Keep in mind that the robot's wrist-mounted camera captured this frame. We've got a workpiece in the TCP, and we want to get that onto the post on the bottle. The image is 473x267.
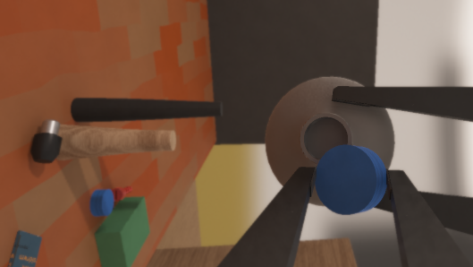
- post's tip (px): [325, 139]
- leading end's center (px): [356, 179]
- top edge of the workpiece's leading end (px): [357, 146]
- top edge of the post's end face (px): [326, 113]
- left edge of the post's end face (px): [300, 139]
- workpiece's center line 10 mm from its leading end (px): [346, 179]
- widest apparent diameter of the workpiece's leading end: 66 px
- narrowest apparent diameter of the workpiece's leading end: 59 px
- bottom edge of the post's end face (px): [325, 164]
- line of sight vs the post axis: 4°
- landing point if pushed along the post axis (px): [356, 178]

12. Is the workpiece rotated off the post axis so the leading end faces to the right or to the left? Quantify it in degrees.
right, 26°

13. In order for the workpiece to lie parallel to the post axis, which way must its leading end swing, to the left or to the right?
left

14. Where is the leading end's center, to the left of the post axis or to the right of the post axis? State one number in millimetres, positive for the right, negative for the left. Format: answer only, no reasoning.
13.6

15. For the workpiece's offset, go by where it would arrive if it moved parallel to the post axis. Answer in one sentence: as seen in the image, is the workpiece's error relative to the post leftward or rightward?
Its error is rightward.

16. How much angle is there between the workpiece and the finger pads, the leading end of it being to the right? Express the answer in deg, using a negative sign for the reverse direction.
26

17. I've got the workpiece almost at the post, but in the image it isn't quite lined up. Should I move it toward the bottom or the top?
top

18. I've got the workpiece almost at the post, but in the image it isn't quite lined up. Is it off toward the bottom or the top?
bottom

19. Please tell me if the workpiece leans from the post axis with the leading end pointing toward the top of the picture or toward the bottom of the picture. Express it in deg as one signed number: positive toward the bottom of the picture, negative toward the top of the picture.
2
